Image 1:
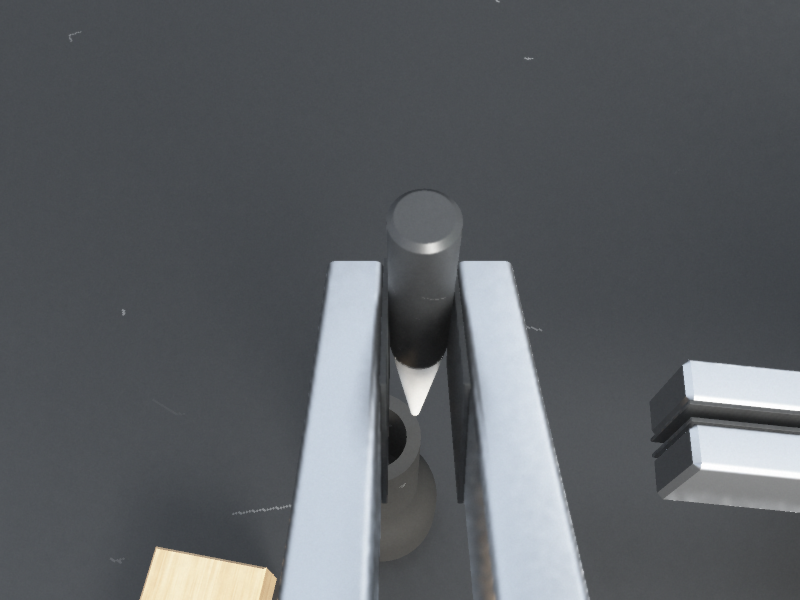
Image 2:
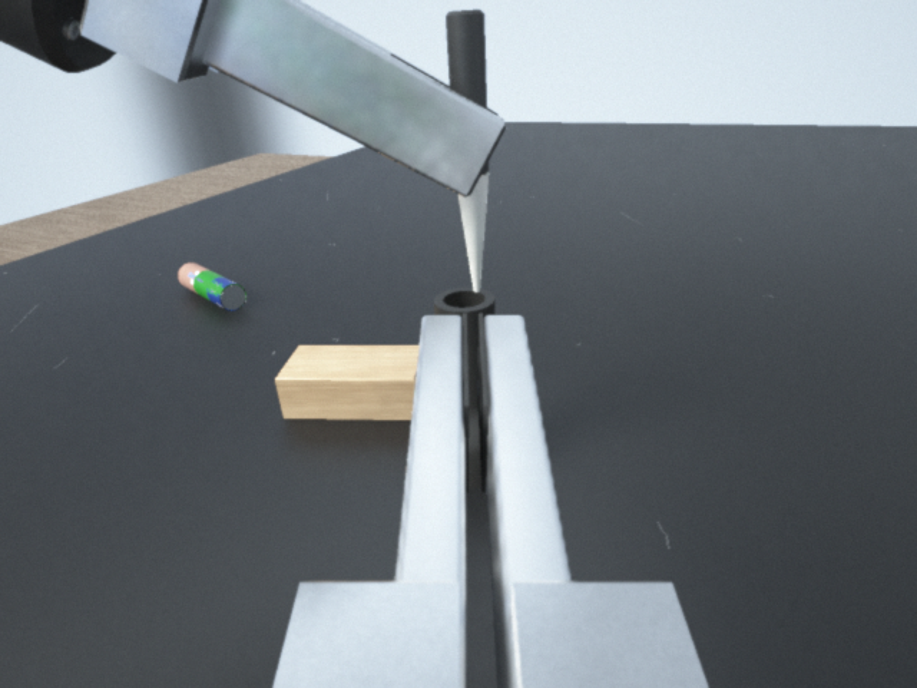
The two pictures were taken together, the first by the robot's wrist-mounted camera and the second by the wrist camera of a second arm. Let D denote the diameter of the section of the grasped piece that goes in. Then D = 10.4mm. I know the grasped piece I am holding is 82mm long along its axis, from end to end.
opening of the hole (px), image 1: (374, 436)
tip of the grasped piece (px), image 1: (415, 411)
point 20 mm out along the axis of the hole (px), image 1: (371, 407)
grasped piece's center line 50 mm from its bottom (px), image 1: (419, 315)
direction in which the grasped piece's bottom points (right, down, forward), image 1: [0.00, 0.45, 0.89]
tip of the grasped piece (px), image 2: (477, 290)
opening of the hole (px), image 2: (464, 299)
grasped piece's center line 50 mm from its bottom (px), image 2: (470, 133)
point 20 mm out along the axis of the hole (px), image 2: (461, 244)
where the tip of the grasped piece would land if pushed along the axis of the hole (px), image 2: (477, 309)
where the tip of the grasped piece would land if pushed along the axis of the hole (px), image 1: (414, 420)

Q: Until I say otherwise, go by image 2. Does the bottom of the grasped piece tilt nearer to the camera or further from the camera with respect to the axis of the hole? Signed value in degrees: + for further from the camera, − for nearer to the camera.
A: 0

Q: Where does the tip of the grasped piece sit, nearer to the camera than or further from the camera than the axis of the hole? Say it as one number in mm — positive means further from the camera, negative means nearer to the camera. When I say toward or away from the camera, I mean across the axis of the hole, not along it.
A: -9.0

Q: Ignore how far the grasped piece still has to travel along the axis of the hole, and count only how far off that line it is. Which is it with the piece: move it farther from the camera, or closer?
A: Move it farther from the camera, 9.0 mm.
